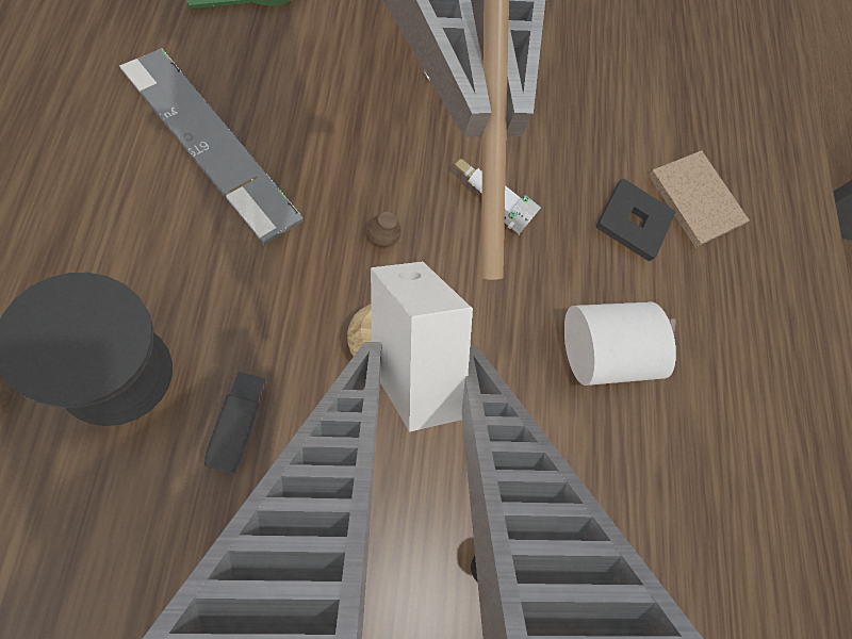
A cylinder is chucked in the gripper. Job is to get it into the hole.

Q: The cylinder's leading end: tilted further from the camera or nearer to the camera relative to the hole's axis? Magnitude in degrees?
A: Nearer, 12 degrees
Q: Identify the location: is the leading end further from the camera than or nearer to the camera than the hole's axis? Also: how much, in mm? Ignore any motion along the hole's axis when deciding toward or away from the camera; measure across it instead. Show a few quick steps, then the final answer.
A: Leading end at (492, 277), hole at (409, 275)
Gap along the axis ≈ 1.4 mm
Pushed straight in, it lands at (491, 283)
Its miss has a component of 3.8 px nearer to the camera
Scale that way ≈ 1.72 px/mm
Offset = 3.8 / 1.72 = 2.2 mm
So: Nearer, 2.2 mm
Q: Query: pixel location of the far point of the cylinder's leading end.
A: (491, 275)
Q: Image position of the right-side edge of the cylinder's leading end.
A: (503, 277)
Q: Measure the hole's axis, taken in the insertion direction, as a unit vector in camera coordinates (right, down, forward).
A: [-0.03, 0.89, 0.46]
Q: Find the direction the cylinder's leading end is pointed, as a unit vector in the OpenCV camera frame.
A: [0.01, 0.96, 0.27]
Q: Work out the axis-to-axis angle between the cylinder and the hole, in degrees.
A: 12 degrees
